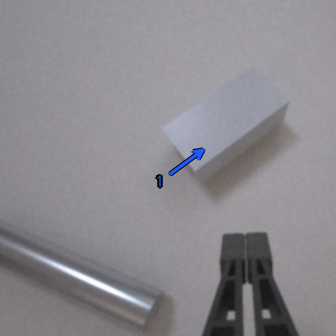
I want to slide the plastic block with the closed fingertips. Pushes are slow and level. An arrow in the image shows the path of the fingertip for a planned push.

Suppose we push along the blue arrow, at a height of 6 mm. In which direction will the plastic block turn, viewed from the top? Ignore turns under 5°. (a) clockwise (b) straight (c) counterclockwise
b
